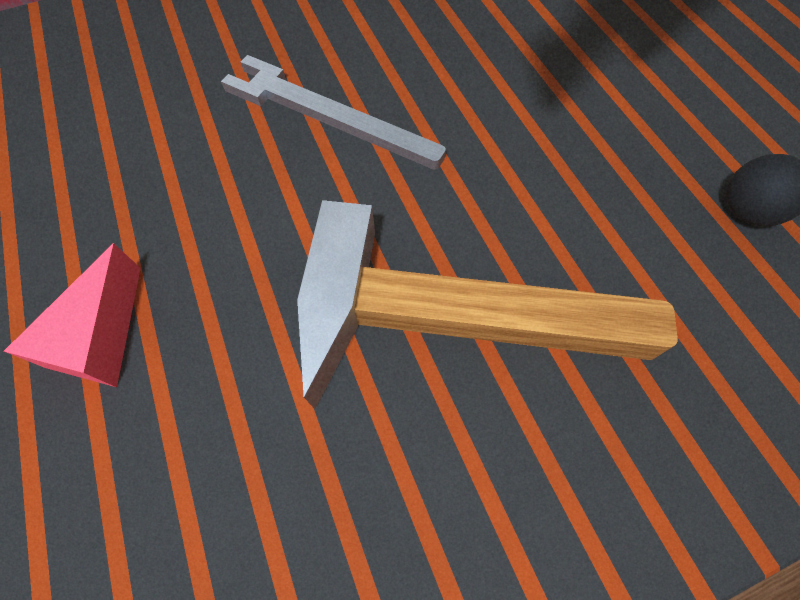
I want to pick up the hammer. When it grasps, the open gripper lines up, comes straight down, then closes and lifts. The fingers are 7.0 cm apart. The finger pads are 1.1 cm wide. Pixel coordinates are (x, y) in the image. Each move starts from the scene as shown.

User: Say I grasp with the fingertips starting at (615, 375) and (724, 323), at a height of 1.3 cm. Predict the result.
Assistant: A finger catches its edge, and pushes it aside.

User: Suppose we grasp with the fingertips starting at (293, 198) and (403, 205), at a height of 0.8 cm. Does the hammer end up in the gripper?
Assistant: No

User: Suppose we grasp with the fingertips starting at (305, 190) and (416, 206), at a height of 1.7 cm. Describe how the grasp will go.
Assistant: The fingers miss it, and close on air.
